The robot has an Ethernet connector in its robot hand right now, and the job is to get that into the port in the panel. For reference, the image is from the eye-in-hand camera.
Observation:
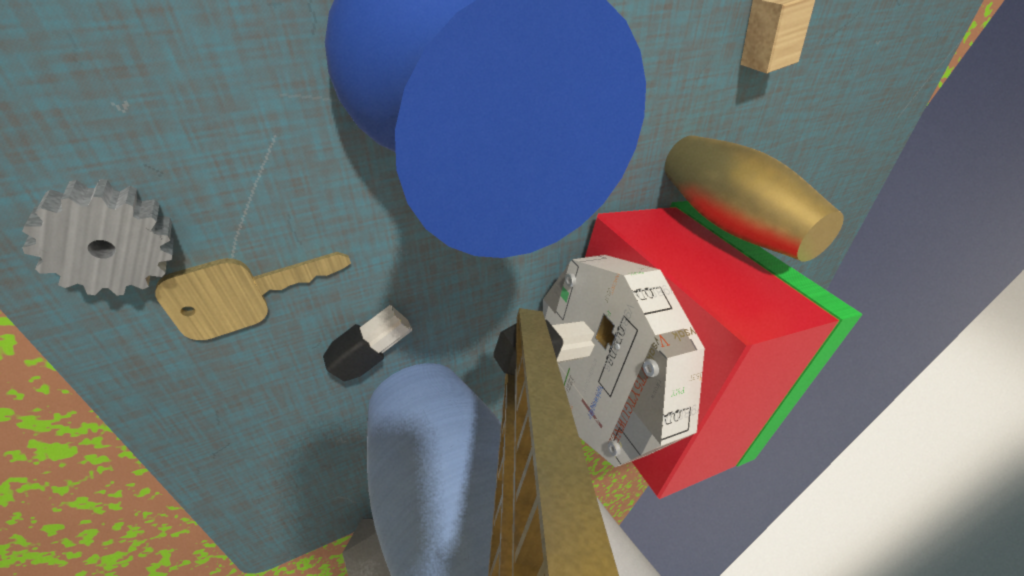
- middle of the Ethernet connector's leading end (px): (583, 340)
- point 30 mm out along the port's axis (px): (535, 346)
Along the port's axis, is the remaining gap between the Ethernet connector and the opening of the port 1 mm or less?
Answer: no
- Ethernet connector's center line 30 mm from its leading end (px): (511, 351)
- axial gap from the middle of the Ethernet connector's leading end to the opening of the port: 14.6 mm
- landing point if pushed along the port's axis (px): (616, 332)
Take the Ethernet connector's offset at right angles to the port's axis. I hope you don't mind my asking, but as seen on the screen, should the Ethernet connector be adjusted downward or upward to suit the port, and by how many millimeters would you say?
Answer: Upward, 1.2 mm
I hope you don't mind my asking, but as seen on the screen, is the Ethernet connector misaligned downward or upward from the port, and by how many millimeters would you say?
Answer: Downward, 1.2 mm
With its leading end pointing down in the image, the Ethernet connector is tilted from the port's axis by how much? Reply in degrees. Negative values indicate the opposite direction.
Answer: 3
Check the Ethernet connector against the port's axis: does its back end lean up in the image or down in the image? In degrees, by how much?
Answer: up, 3 degrees
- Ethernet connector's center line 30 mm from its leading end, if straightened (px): (507, 357)
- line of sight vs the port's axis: 54 degrees
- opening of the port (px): (604, 331)
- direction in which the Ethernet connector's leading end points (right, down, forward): [0.85, -0.06, 0.53]
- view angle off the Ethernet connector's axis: 50 degrees
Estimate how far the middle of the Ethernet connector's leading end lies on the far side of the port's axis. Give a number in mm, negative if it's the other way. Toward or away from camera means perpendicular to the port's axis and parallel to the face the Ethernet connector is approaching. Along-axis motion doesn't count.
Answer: -7.0
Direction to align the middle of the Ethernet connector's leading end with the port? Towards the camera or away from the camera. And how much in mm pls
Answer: away, 7.0 mm
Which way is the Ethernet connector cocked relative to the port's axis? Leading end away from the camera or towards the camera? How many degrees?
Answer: away, 6 degrees
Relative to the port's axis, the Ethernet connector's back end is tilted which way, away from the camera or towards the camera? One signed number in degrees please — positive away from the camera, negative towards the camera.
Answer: -6
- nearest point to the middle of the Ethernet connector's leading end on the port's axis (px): (572, 338)
